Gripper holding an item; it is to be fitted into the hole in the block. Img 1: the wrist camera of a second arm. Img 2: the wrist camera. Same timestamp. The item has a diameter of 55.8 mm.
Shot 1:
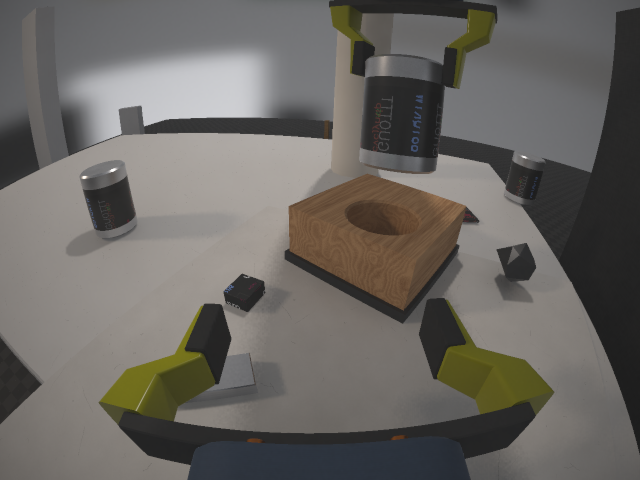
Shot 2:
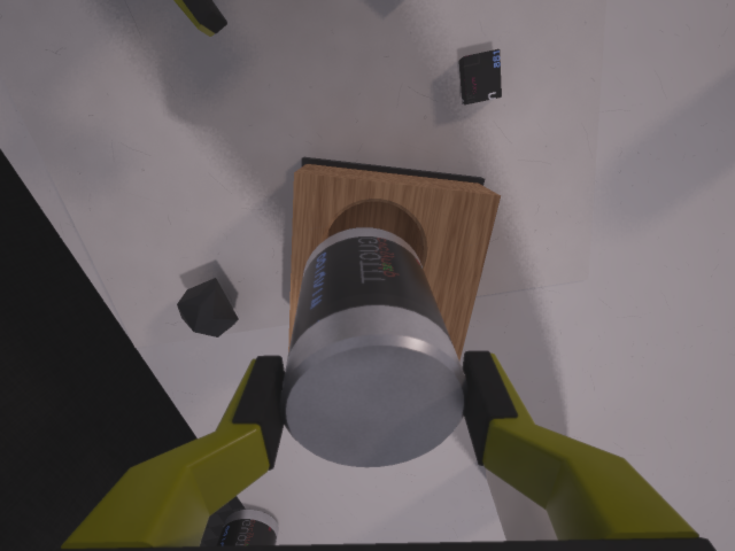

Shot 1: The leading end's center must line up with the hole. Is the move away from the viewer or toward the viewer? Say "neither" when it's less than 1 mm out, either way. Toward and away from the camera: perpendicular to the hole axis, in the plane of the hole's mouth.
Away
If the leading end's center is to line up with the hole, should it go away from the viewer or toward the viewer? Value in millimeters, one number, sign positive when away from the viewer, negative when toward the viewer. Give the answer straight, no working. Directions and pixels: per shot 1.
2
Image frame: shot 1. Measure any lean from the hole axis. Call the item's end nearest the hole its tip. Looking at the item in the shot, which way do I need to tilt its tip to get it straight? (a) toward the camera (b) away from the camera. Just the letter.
b
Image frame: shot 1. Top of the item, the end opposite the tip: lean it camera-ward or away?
Camera-ward
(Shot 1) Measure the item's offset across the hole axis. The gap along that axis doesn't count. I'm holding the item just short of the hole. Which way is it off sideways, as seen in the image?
Right.
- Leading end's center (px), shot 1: (397,166)
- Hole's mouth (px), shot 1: (383,215)
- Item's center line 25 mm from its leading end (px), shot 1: (400,132)
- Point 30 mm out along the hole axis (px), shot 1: (388,179)
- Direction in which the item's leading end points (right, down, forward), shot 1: [-0.05, 0.92, 0.39]
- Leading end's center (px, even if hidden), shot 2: (363,281)
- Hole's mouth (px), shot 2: (374,252)
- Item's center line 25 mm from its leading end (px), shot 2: (366,312)
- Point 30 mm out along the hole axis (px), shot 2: (374,271)
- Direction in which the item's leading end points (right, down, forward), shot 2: [-0.06, -0.50, 0.86]
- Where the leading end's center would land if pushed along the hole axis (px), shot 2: (364,252)
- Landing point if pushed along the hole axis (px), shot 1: (390,217)
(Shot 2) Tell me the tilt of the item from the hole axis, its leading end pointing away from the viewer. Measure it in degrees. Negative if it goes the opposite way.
-7
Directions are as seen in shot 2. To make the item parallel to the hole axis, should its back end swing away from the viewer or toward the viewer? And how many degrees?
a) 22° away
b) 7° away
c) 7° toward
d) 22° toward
c
